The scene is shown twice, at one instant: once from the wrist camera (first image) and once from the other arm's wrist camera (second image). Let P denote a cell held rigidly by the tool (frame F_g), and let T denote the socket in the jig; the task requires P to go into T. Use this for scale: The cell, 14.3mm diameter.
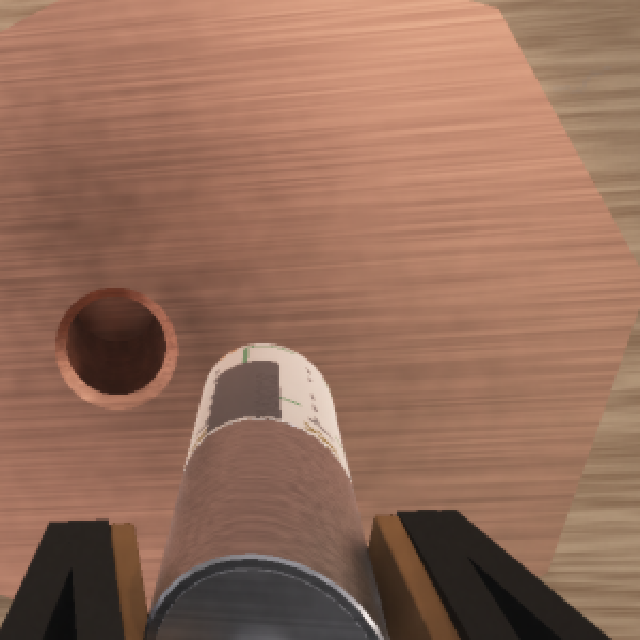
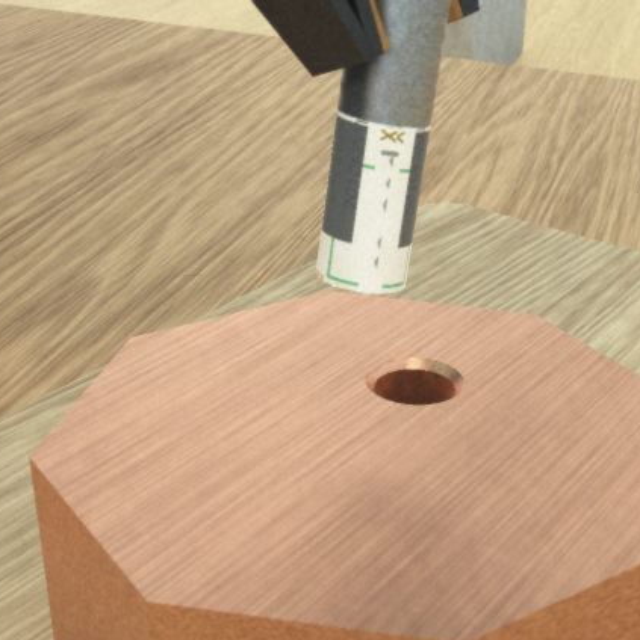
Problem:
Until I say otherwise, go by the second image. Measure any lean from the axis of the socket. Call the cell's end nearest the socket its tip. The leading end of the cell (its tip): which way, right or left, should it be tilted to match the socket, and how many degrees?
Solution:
Right, 7°
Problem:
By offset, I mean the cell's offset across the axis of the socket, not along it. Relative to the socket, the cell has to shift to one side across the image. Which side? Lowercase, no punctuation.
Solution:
right
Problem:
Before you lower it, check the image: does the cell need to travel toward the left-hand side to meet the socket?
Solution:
No
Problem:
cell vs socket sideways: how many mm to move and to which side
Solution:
9.7 mm, right
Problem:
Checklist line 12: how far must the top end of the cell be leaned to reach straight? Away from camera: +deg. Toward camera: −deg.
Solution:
-7°
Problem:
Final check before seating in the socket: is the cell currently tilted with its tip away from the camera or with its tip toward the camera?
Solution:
It is tilted with its tip 7° toward the camera.
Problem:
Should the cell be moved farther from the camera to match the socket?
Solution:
Yes
